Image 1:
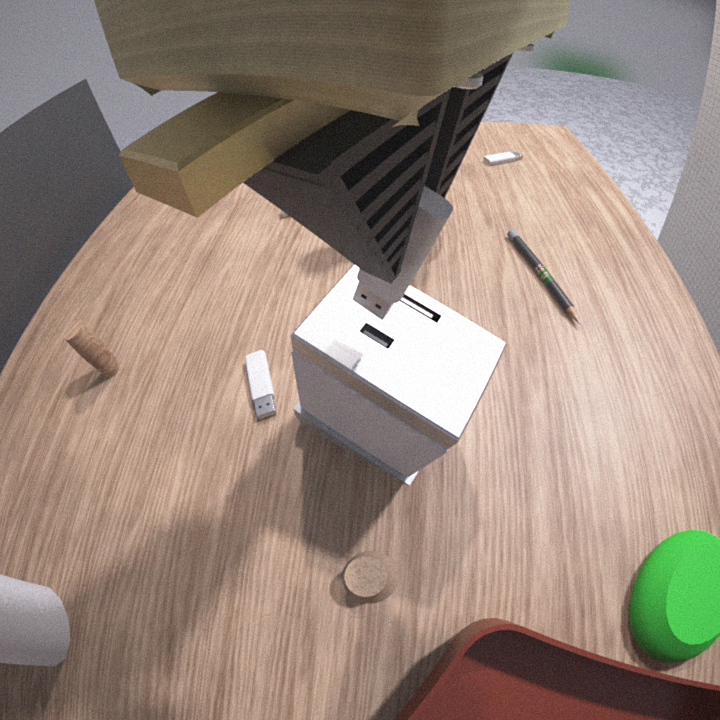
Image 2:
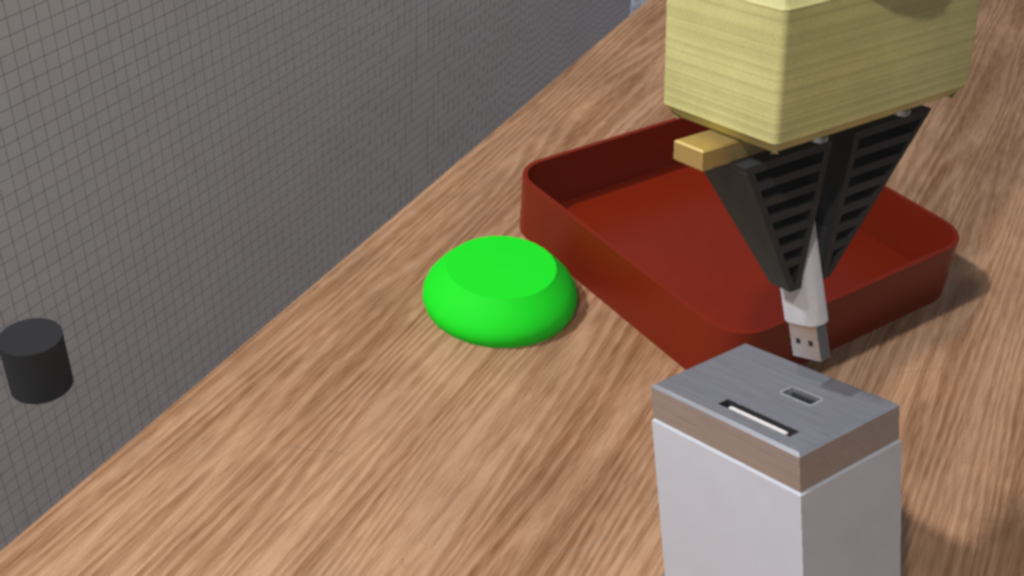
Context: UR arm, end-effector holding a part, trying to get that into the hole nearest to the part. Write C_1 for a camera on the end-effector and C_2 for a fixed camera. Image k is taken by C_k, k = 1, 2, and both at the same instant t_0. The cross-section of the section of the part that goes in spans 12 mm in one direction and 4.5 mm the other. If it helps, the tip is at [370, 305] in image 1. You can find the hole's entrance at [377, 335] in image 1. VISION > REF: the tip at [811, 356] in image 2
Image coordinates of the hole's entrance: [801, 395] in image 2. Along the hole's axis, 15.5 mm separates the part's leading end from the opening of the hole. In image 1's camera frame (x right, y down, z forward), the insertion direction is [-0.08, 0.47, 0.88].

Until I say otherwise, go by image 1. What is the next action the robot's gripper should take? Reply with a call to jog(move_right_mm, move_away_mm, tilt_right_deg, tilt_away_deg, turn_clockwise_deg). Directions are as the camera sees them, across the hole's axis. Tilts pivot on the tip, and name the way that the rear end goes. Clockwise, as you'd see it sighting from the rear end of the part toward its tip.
jog(4.3, -1.0, -7, 2, 0)

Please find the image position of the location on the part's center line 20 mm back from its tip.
[387, 269]

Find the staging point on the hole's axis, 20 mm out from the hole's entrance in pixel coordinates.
[385, 303]

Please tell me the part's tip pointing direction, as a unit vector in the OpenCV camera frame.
[-0.20, 0.41, 0.89]

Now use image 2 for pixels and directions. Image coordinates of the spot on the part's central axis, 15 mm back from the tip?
[805, 312]

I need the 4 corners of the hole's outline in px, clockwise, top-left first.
[781, 392], [792, 387], [821, 399], [810, 404]

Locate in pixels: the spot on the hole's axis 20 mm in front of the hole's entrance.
[799, 340]

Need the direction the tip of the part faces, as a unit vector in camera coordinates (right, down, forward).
[0.20, 0.94, 0.28]

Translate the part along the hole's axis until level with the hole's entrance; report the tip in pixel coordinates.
[812, 399]

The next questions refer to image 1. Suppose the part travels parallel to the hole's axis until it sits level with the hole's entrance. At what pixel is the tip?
[365, 330]

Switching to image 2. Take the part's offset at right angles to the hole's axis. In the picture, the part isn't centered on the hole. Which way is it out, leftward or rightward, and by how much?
Rightward, 3.6 mm

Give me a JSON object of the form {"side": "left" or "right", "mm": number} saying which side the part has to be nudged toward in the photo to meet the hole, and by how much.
{"side": "left", "mm": 3.6}
